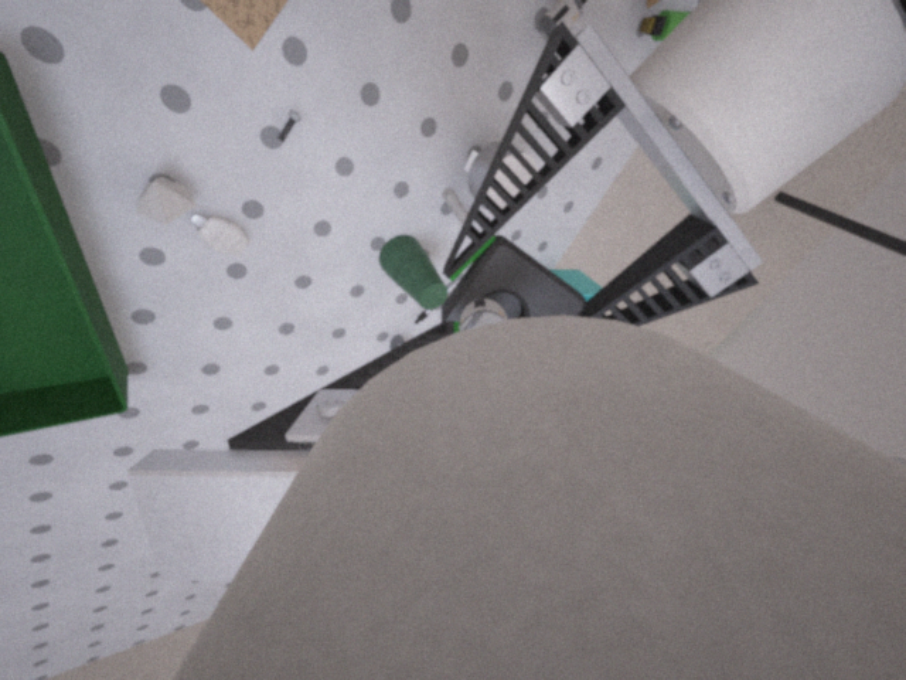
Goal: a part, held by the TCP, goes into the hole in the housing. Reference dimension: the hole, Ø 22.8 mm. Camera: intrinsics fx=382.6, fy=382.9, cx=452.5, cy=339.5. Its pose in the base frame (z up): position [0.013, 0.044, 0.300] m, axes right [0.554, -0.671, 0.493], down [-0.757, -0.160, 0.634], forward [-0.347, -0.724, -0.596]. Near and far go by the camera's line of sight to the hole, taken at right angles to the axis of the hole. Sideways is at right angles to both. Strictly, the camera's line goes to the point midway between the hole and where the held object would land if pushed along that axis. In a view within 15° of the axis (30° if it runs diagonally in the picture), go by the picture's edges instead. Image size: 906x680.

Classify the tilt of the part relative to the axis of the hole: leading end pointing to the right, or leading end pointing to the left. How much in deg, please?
right, 3°
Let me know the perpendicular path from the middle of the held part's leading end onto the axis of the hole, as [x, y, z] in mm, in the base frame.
[4.3, -5.6, 3.8]
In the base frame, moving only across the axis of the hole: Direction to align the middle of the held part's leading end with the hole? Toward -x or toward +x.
+x
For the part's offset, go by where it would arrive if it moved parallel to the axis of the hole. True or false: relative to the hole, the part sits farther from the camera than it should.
False
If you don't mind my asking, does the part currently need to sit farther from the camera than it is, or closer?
farther
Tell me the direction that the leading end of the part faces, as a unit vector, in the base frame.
[-0.06, -0.67, -0.74]
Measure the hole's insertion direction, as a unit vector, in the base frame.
[-0.04, -0.58, -0.81]
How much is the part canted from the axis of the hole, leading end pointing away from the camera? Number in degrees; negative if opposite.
6
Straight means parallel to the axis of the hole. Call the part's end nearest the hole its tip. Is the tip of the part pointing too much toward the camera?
No
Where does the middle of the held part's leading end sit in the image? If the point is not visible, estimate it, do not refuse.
[483, 319]
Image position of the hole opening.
[500, 318]
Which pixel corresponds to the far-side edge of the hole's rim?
[508, 339]
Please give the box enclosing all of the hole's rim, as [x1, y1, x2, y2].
[475, 294, 525, 341]
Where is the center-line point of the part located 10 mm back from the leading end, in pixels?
[483, 325]
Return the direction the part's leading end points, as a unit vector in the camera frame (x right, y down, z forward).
[0.05, -0.32, 0.95]
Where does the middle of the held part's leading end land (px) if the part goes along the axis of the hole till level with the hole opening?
[483, 318]
